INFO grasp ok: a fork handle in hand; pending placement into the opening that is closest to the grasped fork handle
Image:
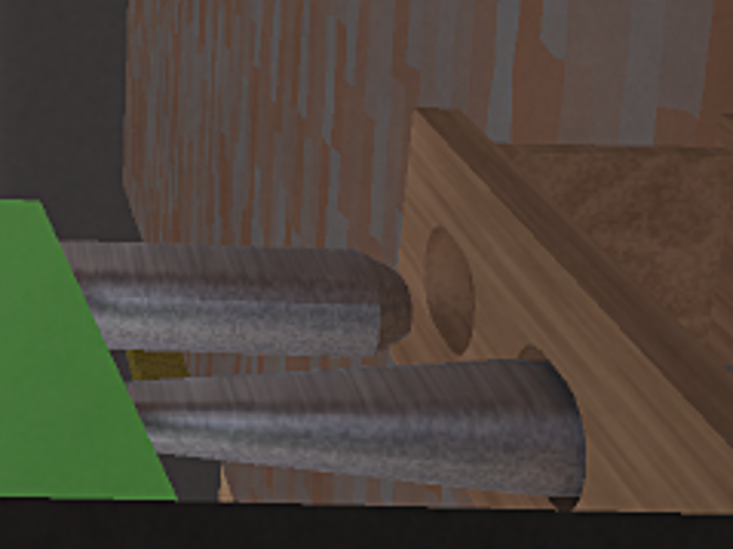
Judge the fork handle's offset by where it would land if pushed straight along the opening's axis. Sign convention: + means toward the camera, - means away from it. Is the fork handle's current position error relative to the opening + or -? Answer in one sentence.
The error is +.

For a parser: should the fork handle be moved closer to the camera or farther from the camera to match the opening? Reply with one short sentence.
It should be moved farther from the camera.

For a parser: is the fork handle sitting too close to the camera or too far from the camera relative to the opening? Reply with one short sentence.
It is too close to the camera.

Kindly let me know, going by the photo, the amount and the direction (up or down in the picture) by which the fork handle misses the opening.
Down, 1.6 mm
